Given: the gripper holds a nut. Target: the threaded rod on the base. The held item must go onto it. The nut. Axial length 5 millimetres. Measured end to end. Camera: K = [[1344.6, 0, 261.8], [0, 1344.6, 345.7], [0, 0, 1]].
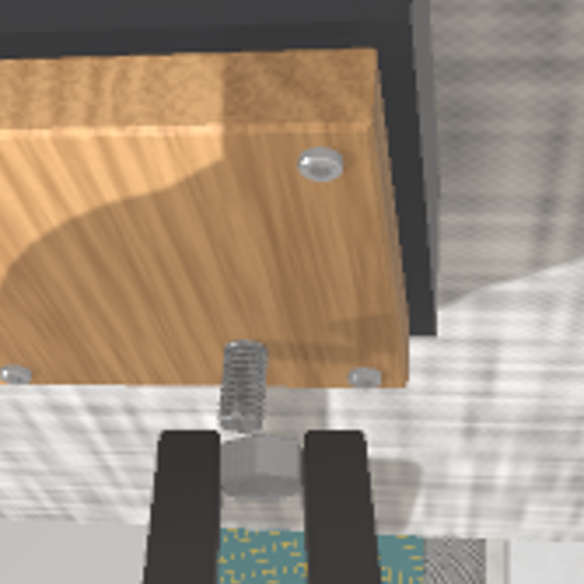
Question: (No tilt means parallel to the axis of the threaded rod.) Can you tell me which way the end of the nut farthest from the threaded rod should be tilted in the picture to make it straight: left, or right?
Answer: Left
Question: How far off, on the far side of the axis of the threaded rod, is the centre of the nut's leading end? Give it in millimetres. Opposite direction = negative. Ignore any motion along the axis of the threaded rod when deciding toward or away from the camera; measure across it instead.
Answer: -6.3
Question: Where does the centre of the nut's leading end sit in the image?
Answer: [262, 448]
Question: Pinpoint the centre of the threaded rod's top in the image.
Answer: [239, 425]
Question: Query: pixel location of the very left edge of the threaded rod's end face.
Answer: [217, 423]
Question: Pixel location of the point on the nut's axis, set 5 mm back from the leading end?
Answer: [262, 487]
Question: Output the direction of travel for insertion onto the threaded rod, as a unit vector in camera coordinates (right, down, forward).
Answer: [0.07, -0.91, 0.41]
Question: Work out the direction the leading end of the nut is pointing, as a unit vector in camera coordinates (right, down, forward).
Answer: [0.00, -0.91, 0.41]
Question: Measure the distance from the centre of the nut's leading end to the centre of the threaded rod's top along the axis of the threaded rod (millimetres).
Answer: 5.0 mm
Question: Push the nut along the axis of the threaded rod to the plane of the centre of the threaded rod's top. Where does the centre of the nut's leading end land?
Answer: [265, 409]
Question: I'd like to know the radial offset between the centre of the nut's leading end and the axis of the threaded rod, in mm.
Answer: 7.0 mm
